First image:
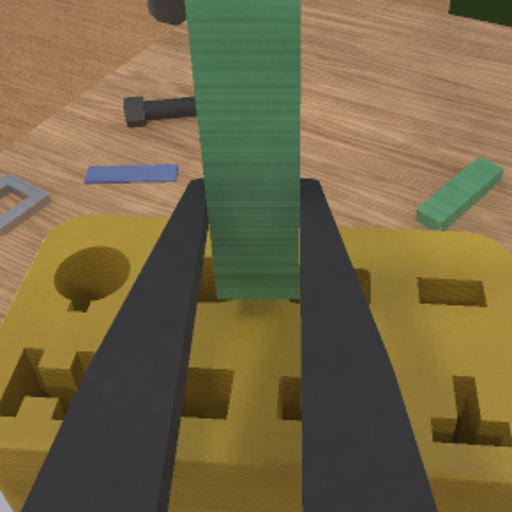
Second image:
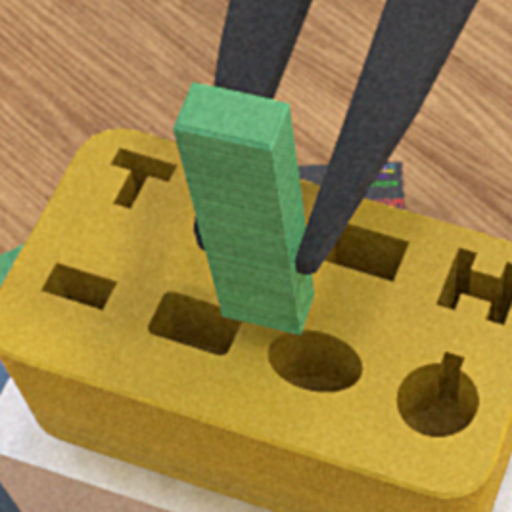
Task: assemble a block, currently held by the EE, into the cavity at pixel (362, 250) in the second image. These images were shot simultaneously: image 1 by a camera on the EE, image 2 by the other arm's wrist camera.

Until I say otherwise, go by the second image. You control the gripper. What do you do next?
Twist the block 4.1° clockwise, as seen from its rear end. Move the block 22 mm right and 16 mm to the far side. Then push it straight in.

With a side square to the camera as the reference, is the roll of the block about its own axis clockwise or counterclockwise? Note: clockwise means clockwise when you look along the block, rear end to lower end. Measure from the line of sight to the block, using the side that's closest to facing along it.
clockwise
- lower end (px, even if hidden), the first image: (259, 284)
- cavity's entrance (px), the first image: (184, 391)
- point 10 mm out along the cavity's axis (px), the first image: (178, 361)
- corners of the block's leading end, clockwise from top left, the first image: (224, 269), (295, 269), (295, 299), (221, 299)
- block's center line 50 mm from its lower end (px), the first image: (249, 88)
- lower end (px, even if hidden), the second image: (269, 307)
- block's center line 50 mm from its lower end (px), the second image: (243, 177)
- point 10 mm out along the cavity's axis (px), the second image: (361, 226)
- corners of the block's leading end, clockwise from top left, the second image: (239, 282), (310, 298), (298, 333), (227, 315)
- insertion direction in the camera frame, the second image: [-0.01, 0.44, 0.90]
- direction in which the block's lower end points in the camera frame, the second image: [0.00, 0.43, 0.90]
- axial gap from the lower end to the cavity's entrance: 6 mm
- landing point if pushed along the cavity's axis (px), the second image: (271, 320)
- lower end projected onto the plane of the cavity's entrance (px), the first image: (260, 302)

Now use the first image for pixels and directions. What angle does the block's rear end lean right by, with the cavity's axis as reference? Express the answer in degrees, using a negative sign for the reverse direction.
0.3
